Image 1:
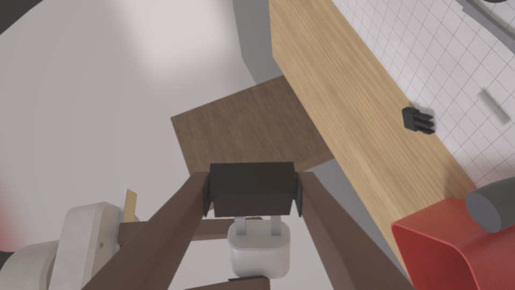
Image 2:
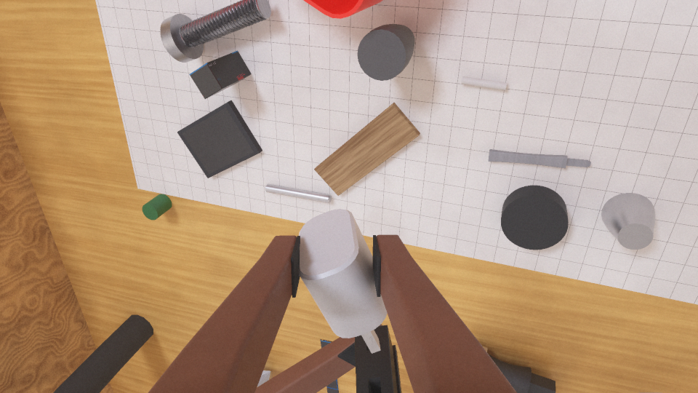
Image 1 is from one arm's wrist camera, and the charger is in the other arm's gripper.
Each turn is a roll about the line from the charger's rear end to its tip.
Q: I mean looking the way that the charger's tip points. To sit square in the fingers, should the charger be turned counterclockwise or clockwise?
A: Clockwise

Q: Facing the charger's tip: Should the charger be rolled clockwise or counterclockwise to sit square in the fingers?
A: Counterclockwise

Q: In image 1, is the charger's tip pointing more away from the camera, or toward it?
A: Toward
